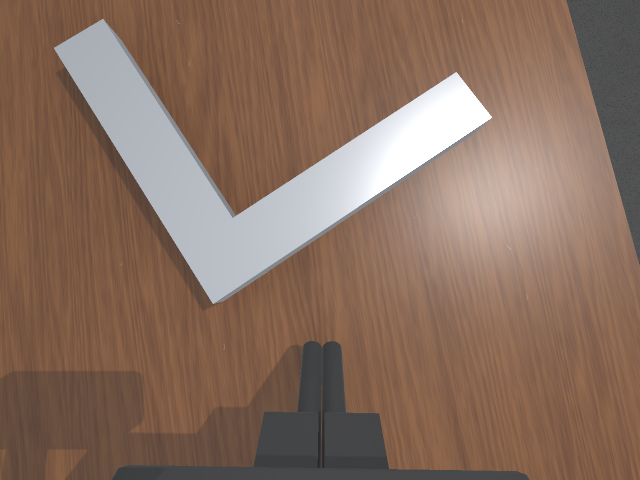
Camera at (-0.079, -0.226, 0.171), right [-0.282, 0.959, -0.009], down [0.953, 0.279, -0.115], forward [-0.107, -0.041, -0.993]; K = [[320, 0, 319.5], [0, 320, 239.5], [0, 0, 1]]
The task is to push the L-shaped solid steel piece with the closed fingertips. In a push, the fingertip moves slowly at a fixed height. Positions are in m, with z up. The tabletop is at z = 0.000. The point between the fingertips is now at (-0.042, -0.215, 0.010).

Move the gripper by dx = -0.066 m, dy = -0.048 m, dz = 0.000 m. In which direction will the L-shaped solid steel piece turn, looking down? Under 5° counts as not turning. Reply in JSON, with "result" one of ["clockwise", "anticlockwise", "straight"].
{"result": "straight"}

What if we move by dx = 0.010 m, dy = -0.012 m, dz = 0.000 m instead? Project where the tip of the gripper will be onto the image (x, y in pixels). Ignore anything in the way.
(291, 367)

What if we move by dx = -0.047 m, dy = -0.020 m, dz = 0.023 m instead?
(308, 248)

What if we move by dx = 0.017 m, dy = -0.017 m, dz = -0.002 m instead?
(278, 378)

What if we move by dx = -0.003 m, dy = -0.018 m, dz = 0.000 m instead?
(289, 338)
